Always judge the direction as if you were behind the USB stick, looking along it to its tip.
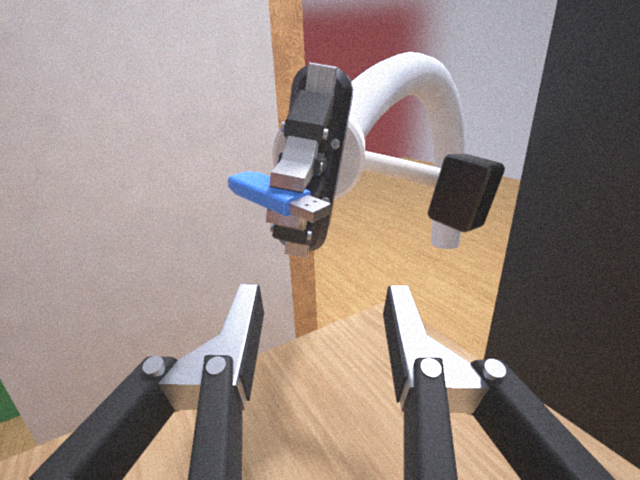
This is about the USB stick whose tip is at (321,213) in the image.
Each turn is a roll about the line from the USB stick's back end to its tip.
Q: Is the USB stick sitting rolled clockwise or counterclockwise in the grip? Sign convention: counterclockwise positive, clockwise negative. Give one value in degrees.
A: -7

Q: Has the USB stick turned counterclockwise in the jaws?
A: no
